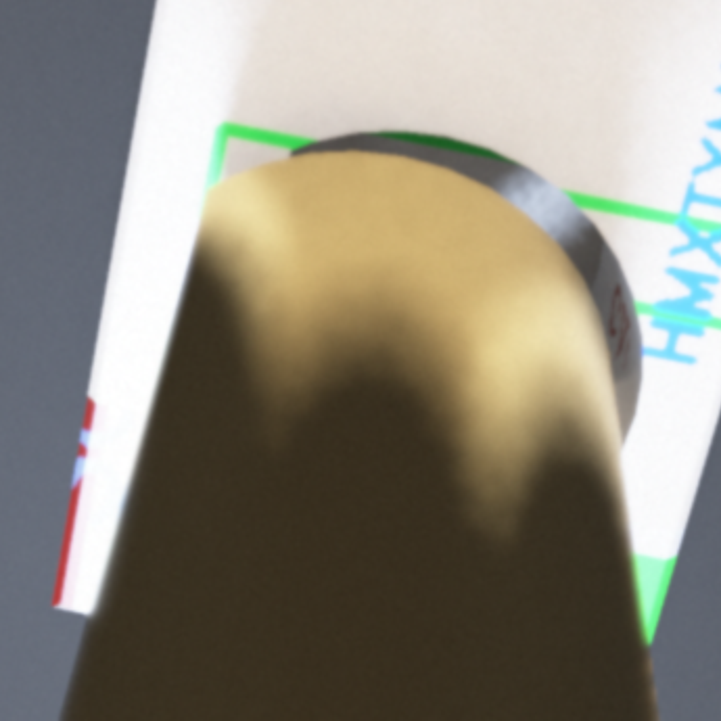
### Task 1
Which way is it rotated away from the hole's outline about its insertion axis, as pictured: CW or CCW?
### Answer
CCW
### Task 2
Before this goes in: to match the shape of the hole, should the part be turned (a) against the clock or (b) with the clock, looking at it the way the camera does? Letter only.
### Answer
b
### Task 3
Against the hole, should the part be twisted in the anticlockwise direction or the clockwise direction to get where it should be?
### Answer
clockwise
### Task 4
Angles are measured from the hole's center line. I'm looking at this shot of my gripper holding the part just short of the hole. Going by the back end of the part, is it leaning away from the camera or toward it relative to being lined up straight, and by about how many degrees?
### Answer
Away from the camera, 6°
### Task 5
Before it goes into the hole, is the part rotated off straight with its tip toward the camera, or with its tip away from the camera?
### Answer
It's rotated with its tip toward the camera.
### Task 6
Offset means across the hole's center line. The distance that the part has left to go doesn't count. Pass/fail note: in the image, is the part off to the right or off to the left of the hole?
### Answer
Off to the left
